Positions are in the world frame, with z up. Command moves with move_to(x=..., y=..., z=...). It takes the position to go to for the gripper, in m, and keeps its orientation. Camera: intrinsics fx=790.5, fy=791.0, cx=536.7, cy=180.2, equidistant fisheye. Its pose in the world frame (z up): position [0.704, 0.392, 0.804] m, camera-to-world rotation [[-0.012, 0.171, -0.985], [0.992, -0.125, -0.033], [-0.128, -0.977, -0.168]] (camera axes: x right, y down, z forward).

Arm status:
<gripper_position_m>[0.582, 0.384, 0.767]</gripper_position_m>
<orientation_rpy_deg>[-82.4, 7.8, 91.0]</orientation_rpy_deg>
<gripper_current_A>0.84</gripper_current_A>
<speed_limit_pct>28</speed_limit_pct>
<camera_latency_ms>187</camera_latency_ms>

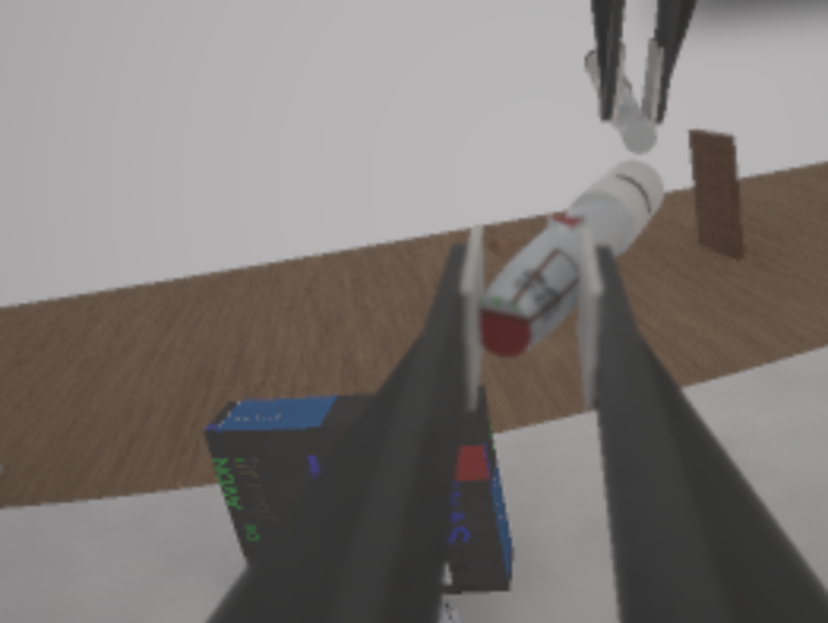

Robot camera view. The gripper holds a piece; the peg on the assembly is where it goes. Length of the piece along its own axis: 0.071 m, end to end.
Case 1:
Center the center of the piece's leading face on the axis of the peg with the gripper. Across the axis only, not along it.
move_to(x=0.582, y=0.390, z=0.770)
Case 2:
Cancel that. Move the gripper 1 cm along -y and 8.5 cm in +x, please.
move_to(x=0.667, y=0.374, z=0.767)
